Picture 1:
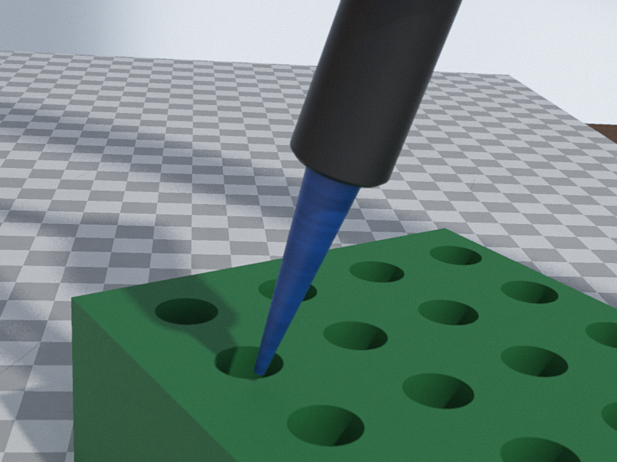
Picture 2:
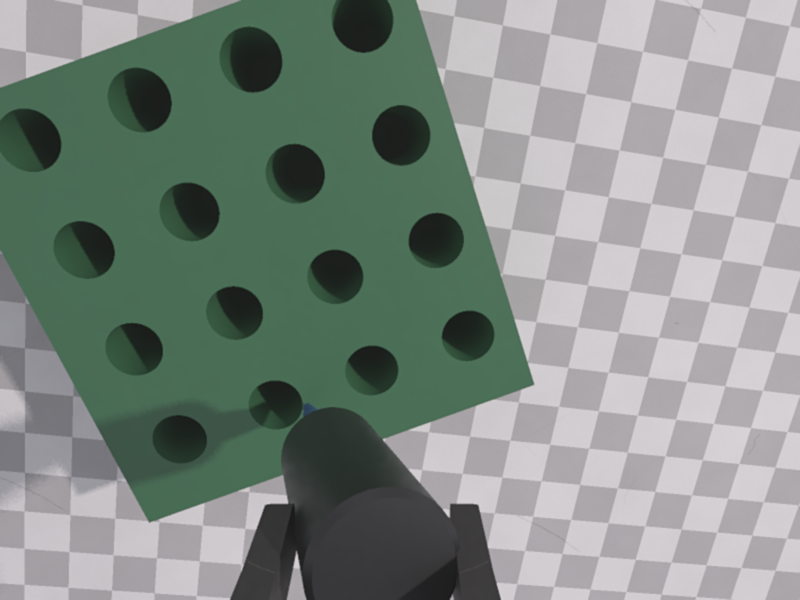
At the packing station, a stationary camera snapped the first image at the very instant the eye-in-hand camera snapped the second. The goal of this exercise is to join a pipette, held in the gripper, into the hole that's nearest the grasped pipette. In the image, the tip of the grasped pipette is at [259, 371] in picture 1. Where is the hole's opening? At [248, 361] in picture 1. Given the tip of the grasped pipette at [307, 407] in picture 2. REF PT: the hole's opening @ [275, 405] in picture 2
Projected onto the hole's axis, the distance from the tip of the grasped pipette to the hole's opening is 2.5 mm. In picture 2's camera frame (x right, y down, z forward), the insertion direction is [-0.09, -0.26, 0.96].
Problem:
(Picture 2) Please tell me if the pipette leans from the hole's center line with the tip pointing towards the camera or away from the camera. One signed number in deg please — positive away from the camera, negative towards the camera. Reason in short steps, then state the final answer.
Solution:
Tip at [307, 407]
50 mm back along its center line: [331, 456]
If it were straight, that would be at [292, 514]
The difference has a component of 57.3 px towards the camera
At about 4.48 px/mm, that's 57.3 / 4.48 = 12.8 mm
Its rear end leans asin(12.8 / 50) = 15° that way, so its tip points away from the camera
Final answer: 15

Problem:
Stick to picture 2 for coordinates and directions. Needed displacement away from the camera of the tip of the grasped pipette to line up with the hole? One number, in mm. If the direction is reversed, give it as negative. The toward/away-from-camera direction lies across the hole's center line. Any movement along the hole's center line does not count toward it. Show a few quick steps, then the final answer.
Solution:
Picture 2: tip at [307, 407], hole at [275, 405]
Picture 1: tip at [259, 371], hole at [248, 361]
Let g be the gap along the axis, d the offset away from picture 2's camera, and s the offset to the right in picture 2
s ≈ 8.8 mm
In picture 2 it looks -1.4 mm out along the axis: 0.43 g + 0.9 d - 0.05 s = -1.4
In picture 1 it looks -1.9 mm out along the axis: 0.88 g - 0.47 s = -1.9
Solving: g = 2.5 mm, d = -2.3 mm
Final answer: 2.3

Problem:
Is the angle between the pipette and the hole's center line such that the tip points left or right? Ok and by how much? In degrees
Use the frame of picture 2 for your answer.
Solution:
6 degrees left

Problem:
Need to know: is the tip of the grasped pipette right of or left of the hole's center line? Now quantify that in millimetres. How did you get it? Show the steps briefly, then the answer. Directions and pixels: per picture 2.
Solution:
Tip at [307, 407], hole at [275, 405]
Gap along the axis ≈ 2.5 mm
Pushed straight in, it lands at [308, 403]
Its miss has a component of 31.5 px right
Scale that way ≈ 3.57 px/mm
Offset = 31.5 / 3.57 = 8.8 mm
Final answer: 8.8 mm right
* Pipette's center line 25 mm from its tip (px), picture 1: [297, 270]
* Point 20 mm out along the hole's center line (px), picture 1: [253, 276]
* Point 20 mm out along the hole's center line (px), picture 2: [266, 439]
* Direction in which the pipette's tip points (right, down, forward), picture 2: [-0.24, -0.03, 0.97]
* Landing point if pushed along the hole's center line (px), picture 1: [258, 382]
